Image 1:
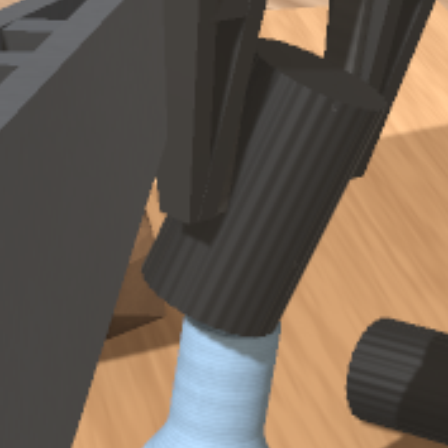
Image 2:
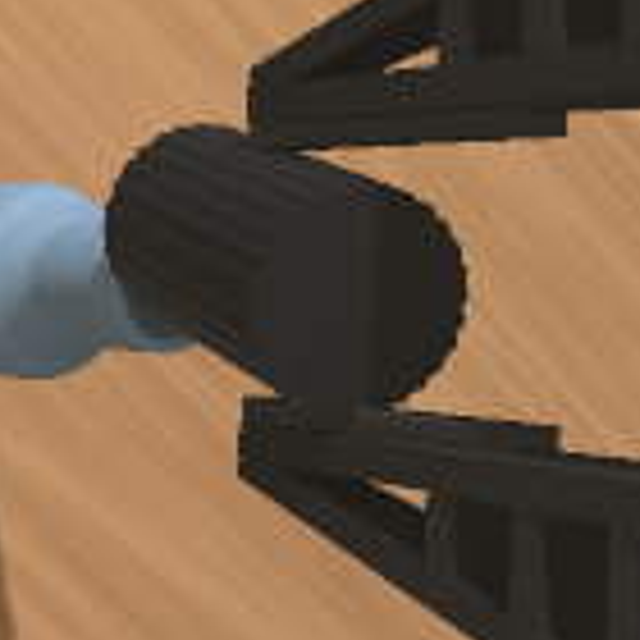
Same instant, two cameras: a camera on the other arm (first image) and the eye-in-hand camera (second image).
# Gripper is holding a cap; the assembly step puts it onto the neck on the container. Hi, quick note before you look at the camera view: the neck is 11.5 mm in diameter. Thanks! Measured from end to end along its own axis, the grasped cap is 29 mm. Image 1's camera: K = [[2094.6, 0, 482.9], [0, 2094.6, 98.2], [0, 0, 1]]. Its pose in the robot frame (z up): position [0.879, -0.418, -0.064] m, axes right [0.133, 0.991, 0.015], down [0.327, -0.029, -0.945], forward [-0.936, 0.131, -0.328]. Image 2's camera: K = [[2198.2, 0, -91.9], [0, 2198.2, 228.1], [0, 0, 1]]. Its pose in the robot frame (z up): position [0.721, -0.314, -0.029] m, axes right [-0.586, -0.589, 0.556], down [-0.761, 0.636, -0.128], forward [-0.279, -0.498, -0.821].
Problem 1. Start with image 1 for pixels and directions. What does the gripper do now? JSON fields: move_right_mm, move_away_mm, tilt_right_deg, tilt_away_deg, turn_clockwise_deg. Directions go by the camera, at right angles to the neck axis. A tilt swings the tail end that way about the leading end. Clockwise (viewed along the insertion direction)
{"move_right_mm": 3.2, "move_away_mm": 4.2, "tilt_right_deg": -16, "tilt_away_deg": -2, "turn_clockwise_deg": 0}

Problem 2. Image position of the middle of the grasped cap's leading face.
[209, 297]

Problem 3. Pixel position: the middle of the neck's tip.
[233, 318]

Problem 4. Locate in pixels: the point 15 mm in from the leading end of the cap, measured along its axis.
[264, 185]

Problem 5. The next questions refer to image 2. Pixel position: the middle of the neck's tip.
[170, 286]

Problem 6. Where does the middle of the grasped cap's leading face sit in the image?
[198, 223]

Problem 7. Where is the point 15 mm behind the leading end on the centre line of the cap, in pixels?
[274, 260]

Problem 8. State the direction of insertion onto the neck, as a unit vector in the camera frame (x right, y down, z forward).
[-0.46, 0.00, 0.89]

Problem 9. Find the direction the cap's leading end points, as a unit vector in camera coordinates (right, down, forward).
[-0.26, -0.19, 0.95]

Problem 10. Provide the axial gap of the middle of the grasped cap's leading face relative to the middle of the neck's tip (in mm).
3.9 mm

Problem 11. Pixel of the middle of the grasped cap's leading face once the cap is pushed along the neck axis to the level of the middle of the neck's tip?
[171, 223]

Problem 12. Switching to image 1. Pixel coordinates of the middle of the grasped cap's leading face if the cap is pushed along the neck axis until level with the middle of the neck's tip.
[204, 328]
